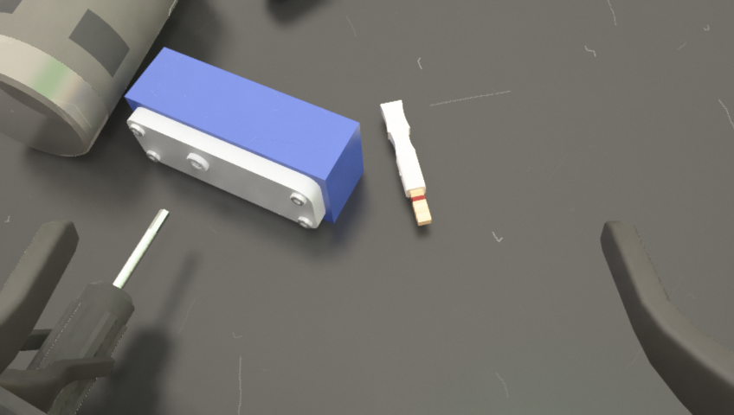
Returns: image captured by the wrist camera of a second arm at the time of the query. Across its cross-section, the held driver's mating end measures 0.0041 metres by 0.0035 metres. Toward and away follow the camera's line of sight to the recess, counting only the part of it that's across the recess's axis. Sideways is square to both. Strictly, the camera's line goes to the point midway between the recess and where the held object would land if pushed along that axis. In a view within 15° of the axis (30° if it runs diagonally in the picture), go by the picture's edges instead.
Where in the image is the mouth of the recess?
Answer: x=196, y=164
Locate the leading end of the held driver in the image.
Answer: x=165, y=211
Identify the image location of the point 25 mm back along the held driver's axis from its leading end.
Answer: x=131, y=264
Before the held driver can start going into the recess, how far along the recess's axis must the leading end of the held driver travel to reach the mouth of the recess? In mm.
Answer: 22.5 mm
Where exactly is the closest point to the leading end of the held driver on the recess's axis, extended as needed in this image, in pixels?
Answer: x=164, y=209
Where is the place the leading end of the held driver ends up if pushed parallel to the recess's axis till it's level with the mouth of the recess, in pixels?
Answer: x=196, y=166
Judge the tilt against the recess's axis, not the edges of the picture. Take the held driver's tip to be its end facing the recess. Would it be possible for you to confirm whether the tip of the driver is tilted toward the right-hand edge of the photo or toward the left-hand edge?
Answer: It is tilted toward the left-hand edge.
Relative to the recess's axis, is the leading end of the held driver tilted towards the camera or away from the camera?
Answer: away
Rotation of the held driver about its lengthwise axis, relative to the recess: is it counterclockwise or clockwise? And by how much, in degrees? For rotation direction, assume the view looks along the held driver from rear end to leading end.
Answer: Unclear from this view: probably between 29° clockwise and 15° counterclockwise. A closer look or another angle would help.
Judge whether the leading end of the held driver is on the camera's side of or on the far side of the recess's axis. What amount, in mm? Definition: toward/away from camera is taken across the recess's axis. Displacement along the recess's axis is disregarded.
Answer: 1.6 mm to the far side
